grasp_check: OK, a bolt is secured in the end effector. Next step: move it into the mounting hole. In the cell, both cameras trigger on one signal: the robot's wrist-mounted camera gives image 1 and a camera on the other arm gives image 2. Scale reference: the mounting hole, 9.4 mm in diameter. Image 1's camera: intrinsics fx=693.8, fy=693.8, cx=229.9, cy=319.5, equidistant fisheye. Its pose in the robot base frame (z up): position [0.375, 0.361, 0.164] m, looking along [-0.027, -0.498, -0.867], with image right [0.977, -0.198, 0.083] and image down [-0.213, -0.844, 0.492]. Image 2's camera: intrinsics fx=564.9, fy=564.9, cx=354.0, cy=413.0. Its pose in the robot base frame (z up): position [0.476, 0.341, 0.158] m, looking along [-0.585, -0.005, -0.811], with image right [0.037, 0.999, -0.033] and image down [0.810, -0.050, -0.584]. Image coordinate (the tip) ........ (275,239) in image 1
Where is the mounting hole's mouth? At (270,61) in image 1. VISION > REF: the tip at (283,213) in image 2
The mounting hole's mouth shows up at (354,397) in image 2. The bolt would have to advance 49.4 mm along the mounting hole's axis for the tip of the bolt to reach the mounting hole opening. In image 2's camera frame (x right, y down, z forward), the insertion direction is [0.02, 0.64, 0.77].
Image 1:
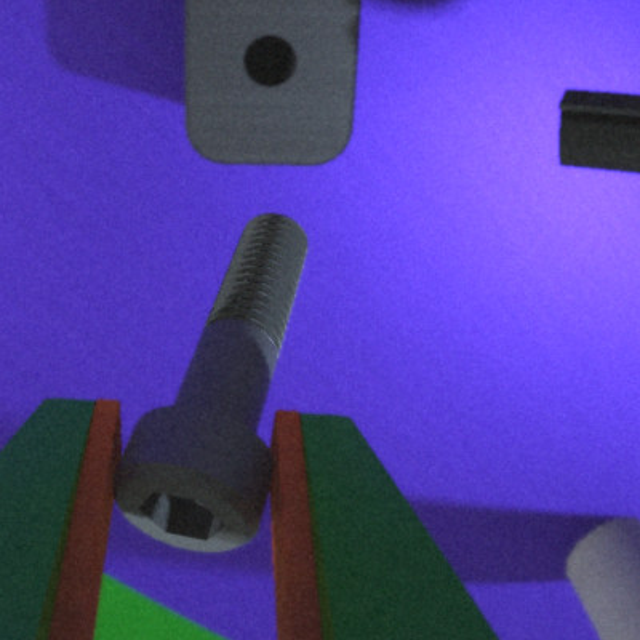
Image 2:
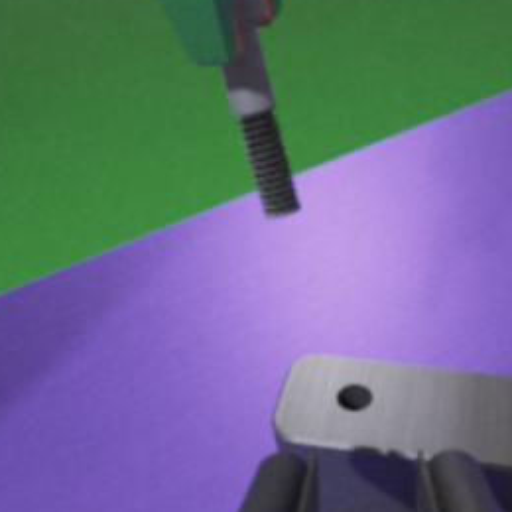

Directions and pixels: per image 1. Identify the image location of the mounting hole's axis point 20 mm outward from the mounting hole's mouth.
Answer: (279,80)
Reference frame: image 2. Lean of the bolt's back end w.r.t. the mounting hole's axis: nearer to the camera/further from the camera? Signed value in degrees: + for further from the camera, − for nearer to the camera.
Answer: 18.1
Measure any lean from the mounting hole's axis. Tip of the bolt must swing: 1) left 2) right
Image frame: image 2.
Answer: 1
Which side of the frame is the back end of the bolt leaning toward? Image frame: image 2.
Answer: Left
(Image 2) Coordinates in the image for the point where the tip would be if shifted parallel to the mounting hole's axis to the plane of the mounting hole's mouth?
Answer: (305,385)
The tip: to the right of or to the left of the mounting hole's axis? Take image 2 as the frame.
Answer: left
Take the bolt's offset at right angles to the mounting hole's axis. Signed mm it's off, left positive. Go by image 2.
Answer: 12 mm
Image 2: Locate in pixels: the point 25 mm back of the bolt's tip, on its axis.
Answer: (242,65)
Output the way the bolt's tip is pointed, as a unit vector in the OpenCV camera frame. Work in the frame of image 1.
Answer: [0.25, -0.67, 0.70]
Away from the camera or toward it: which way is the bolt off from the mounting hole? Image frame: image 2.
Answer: away
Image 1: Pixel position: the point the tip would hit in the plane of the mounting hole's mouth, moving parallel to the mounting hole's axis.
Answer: (255,134)
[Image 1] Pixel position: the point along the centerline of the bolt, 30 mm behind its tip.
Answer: (205,447)
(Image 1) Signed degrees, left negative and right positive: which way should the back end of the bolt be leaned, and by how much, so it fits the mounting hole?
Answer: +14.9°
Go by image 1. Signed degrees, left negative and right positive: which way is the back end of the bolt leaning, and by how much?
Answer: -14.9°
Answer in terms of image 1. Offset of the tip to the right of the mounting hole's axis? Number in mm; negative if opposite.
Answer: -2
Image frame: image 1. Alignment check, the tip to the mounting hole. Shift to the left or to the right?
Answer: right
